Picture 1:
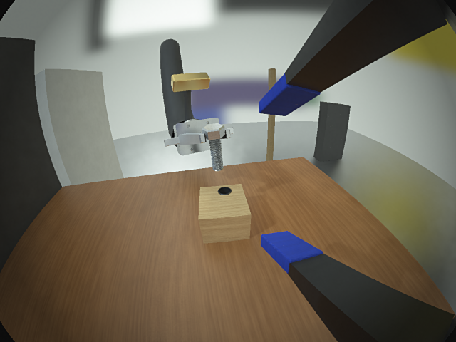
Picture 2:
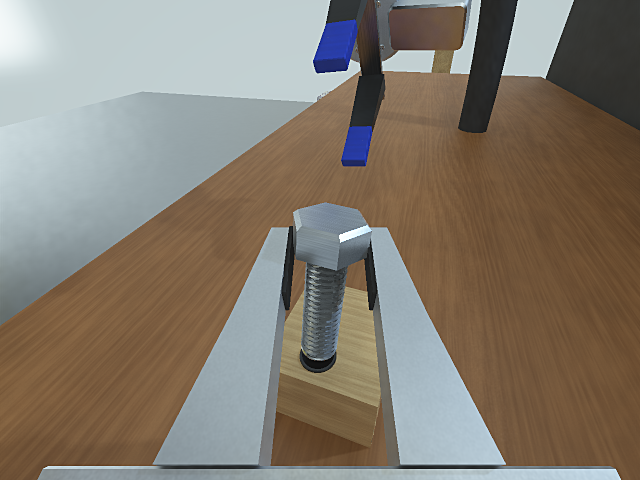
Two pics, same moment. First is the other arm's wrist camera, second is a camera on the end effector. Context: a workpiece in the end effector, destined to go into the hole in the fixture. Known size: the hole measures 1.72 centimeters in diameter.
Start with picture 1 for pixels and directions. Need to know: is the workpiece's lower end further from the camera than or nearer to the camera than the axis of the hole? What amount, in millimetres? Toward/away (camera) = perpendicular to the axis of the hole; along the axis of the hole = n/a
14.2 mm further
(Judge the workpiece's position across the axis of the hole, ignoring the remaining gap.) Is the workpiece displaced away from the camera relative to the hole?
Yes
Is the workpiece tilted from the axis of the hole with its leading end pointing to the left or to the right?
Right
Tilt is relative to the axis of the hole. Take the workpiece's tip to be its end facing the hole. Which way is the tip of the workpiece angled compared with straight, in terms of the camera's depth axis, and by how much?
Away from the camera, 8°
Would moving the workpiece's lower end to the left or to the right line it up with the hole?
Right
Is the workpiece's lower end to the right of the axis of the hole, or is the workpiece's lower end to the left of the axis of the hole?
Left
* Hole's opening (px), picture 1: [224, 190]
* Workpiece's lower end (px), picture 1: [218, 168]
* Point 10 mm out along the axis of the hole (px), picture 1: [224, 184]
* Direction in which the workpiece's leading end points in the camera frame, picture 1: [0.07, 0.81, 0.58]
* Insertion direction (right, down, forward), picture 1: [0.04, 0.88, 0.47]
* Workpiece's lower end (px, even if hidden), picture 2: [318, 347]
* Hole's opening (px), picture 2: [318, 354]
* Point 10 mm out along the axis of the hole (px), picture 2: [317, 342]
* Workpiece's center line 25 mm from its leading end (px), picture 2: [323, 303]
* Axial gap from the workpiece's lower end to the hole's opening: 28.9 mm
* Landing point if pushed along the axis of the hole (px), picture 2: [319, 382]
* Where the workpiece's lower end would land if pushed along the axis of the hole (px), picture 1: [219, 185]
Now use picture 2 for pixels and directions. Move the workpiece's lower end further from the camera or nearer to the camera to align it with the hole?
Further
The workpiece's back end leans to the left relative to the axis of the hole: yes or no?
No
